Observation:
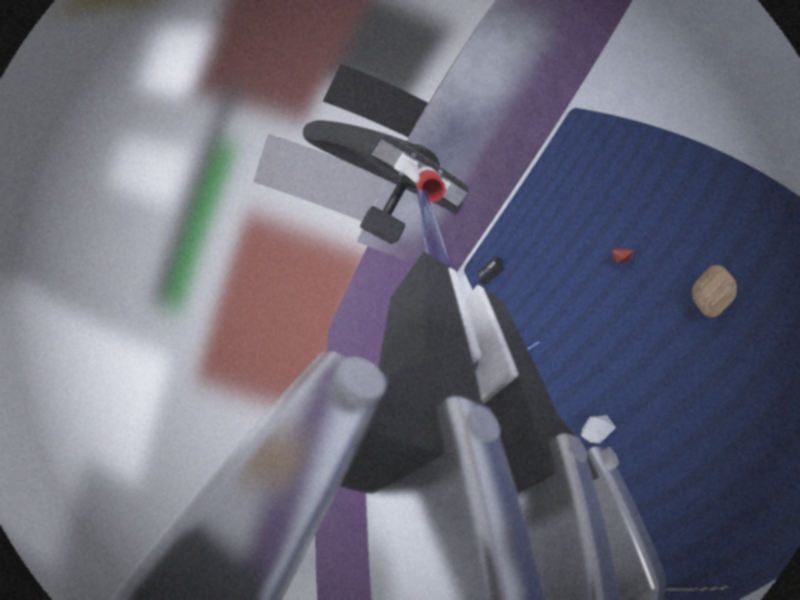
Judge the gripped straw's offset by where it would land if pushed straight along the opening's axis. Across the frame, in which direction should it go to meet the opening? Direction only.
right

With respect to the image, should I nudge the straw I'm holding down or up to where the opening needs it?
up

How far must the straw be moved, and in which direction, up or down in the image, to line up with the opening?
1.4 mm up

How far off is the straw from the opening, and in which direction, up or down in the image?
1.4 mm down

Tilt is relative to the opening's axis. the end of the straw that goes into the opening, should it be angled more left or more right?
left

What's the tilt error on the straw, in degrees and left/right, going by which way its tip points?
2.0° right

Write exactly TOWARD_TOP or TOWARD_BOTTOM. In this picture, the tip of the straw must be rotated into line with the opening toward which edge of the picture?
TOWARD_TOP

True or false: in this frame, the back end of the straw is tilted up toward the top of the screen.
True

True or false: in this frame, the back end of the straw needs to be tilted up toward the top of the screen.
False
